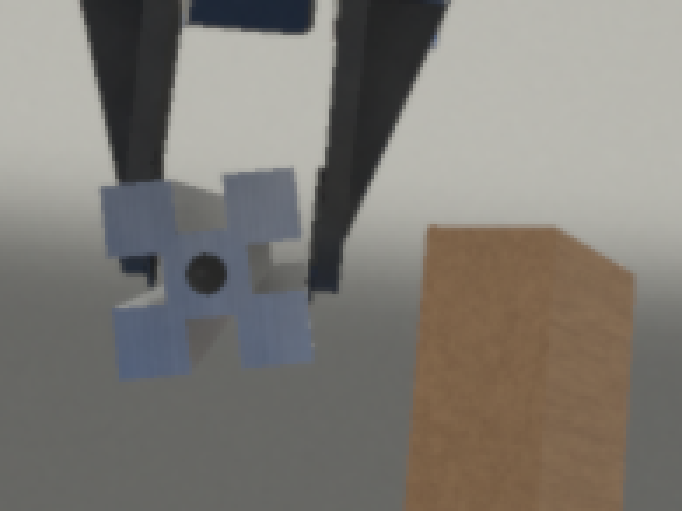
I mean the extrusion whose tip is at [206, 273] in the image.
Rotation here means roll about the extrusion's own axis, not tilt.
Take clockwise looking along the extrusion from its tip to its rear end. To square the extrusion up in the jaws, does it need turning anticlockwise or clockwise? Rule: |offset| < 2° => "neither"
clockwise
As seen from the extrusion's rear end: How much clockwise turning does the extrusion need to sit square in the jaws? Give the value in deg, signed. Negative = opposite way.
-11
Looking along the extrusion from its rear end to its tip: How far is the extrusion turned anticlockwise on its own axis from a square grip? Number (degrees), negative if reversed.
-11
